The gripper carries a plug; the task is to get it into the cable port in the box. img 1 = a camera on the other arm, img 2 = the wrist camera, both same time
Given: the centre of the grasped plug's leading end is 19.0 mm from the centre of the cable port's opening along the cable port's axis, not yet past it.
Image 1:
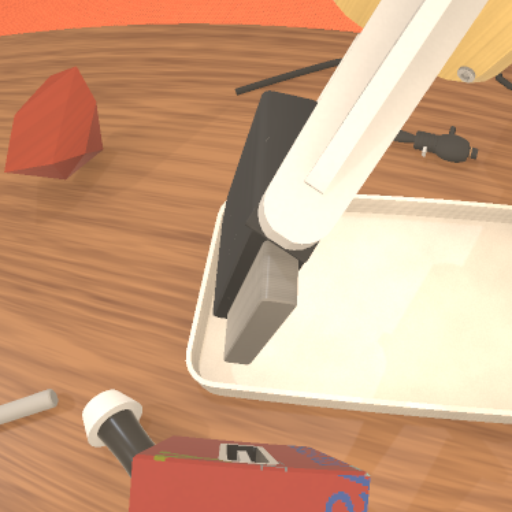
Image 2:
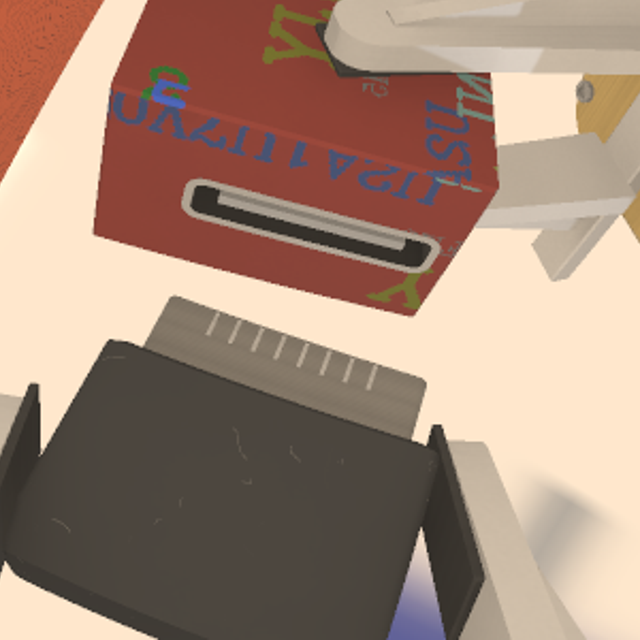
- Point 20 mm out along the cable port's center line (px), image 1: [254, 332]
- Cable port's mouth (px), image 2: [311, 228]
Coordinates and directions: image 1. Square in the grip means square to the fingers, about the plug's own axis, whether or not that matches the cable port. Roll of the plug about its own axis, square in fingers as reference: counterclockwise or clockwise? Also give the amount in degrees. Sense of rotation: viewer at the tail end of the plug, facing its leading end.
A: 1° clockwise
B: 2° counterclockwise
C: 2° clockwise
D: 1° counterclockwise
B
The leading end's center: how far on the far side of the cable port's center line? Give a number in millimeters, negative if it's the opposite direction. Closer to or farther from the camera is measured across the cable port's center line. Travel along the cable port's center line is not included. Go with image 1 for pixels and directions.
-0.2
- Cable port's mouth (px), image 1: [244, 452]
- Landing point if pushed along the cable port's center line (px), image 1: [244, 452]
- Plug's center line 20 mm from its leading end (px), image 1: [261, 233]
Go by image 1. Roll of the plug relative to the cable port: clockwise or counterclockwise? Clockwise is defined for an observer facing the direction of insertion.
Counterclockwise
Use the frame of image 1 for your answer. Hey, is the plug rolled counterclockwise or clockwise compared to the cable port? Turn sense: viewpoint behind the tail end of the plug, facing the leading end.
Counterclockwise
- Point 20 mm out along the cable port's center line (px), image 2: [292, 355]
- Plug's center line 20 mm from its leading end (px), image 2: [235, 491]
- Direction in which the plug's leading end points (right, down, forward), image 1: [-0.07, 0.94, -0.34]
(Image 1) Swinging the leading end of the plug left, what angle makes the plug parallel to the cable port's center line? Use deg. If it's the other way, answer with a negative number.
+1
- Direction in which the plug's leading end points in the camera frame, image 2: [0.34, -0.61, 0.72]
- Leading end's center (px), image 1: [254, 338]
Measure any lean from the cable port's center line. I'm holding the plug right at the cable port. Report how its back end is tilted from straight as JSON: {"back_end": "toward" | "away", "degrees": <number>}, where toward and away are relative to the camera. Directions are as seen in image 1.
{"back_end": "away", "degrees": 11}
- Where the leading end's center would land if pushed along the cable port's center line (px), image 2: [312, 228]
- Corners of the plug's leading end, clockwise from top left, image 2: [170, 291], [429, 378], [419, 401], [170, 317]
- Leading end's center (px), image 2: [295, 348]
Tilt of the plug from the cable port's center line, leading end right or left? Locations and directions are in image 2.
Right
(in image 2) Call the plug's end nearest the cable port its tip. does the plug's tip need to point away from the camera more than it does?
no
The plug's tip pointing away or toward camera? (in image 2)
away
